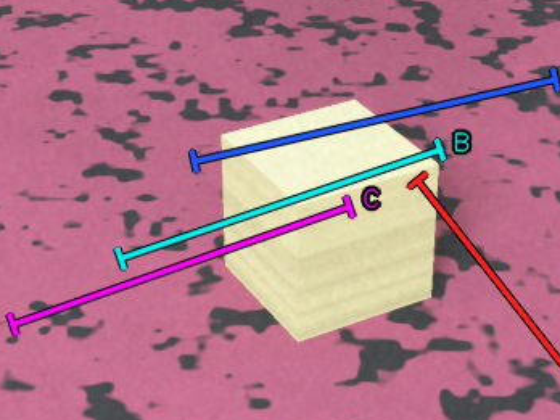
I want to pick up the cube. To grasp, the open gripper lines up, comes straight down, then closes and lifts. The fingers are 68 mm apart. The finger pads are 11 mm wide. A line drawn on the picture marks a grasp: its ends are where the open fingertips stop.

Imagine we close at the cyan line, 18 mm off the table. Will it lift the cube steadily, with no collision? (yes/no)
yes
